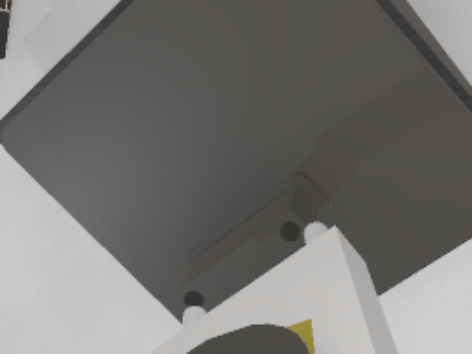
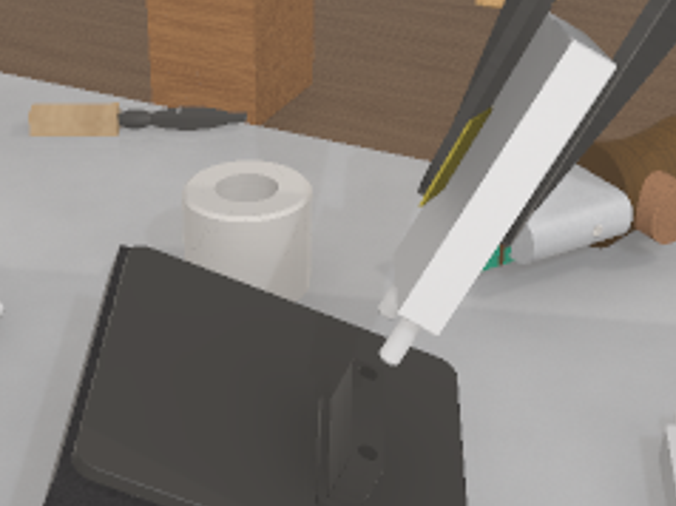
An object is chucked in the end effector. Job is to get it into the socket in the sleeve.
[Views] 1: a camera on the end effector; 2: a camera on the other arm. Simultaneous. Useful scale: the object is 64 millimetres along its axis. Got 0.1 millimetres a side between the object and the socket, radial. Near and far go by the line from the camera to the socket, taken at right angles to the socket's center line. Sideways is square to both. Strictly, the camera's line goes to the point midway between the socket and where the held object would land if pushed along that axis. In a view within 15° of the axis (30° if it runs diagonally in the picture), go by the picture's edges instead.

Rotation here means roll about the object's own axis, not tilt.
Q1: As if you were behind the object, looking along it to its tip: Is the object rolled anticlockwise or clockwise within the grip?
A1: Anticlockwise
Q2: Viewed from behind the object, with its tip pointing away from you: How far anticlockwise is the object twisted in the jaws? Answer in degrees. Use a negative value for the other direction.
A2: +15
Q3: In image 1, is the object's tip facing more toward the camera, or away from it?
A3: Away
